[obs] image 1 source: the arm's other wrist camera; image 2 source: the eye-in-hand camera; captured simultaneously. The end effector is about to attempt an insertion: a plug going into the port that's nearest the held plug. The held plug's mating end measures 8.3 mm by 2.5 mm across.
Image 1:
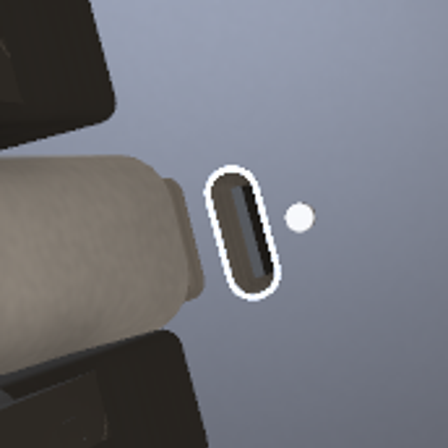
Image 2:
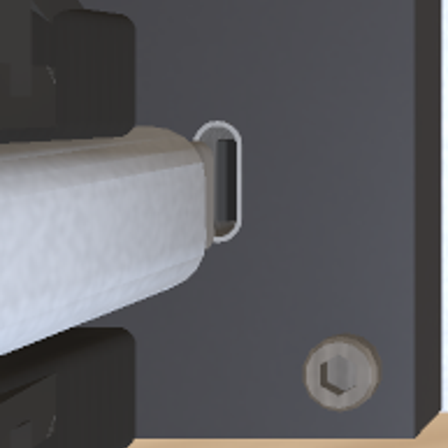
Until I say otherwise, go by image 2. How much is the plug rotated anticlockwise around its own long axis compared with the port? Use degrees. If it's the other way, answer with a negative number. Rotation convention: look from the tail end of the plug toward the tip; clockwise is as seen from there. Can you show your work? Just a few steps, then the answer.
Across its tip, its midline runs from [197, 141] to [199, 250]
Matched to the port, that would run from [197, 141] to [199, 250]
So it's rolled about 0°
So: 0
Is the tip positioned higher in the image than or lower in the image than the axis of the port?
lower
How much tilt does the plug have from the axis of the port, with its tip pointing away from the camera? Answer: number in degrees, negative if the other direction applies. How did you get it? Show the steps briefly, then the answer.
Tip at [198, 195]
20 mm back along its center line: [37, 235]
If it were straight, that would be at [38, 223]
The difference has a component of 3.6 px further from the camera
At about 17.46 px/mm, that's 3.6 / 17.46 = 0.2 mm
Its tail end leans asin(0.2 / 20) = 1° that way, so its tip points nearer to the camera
So: -1
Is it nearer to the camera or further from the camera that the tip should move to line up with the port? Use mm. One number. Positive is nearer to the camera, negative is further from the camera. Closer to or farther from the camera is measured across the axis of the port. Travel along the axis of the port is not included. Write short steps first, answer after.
Image 2: tip at [198, 195], port at [217, 181]
Image 1: tip at [177, 238], port at [243, 233]
Let g be the gap along the axis, d the offset away from image 2's camera, and s the offset downward in image 2
s ≈ 0.8 mm
In image 2 it looks 1.5 mm out along the axis: 0.41 g + 0.91 d - 0.01 s = 1.5
In image 1 it looks 4.0 mm out along the axis: 0.41 g - 0.89 d + 0.19 s = 4.0
Solving: g = 6.6 mm, d = -1.3 mm
So: -1.3
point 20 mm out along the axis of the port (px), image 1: [85, 268]
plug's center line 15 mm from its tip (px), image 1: [41, 257]
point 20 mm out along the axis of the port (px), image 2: [77, 203]
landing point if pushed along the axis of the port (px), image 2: [235, 189]
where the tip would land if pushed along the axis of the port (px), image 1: [221, 229]
